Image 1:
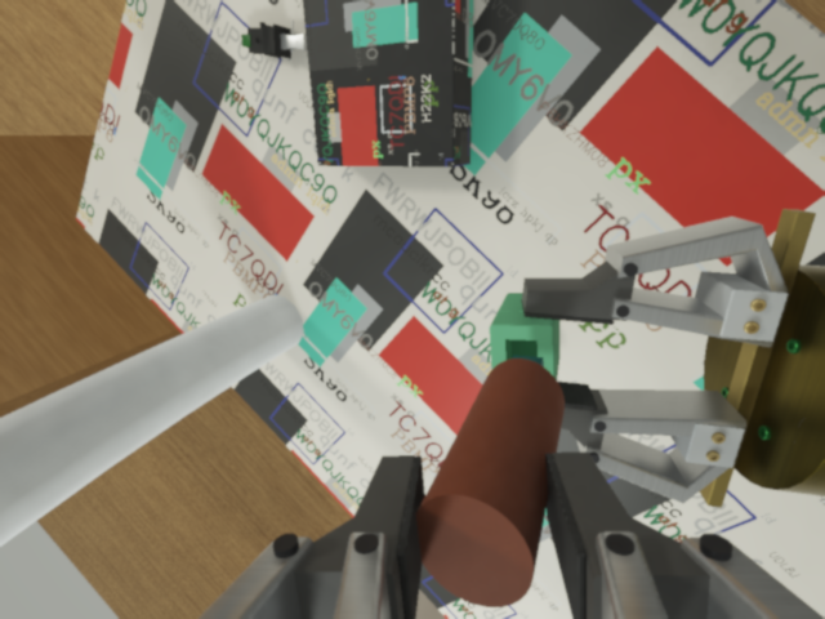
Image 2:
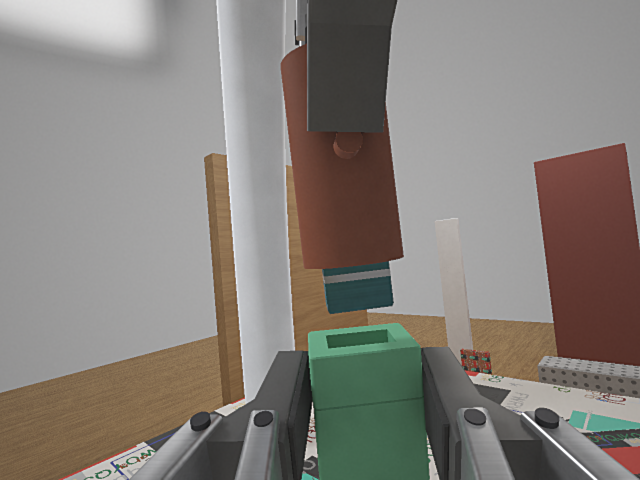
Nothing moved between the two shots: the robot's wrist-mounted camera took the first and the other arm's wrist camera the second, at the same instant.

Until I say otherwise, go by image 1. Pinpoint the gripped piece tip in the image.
[529, 379]
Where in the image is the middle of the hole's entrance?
[521, 365]
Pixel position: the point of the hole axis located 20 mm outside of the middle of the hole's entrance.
[514, 391]
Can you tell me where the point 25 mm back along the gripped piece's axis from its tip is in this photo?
[515, 420]
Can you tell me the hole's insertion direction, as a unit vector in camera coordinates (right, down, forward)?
[0.33, -0.32, 0.89]
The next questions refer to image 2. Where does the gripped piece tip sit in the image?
[358, 306]
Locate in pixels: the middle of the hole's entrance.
[359, 338]
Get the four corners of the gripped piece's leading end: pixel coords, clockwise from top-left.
[327, 307], [384, 300], [392, 306], [330, 314]
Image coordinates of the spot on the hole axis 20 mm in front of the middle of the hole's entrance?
[354, 275]
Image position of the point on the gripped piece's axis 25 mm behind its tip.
[349, 224]
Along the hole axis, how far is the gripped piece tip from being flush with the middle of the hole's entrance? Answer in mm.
11.0 mm
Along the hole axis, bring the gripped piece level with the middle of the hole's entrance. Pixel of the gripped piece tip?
[361, 342]
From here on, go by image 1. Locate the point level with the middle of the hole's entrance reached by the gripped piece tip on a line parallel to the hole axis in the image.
[532, 365]
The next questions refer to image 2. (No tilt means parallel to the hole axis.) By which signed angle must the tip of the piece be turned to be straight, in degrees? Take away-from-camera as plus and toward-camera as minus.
+3°
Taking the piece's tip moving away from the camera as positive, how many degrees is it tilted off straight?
-3°
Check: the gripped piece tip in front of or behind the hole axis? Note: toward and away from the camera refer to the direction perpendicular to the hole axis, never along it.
In front
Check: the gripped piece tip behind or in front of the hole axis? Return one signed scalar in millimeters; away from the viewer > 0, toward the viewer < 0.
-4.0
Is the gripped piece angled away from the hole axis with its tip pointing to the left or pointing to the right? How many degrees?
2° right
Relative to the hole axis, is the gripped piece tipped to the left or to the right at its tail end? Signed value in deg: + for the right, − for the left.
-2
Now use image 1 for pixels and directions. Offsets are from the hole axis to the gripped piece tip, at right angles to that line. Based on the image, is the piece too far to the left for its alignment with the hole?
No
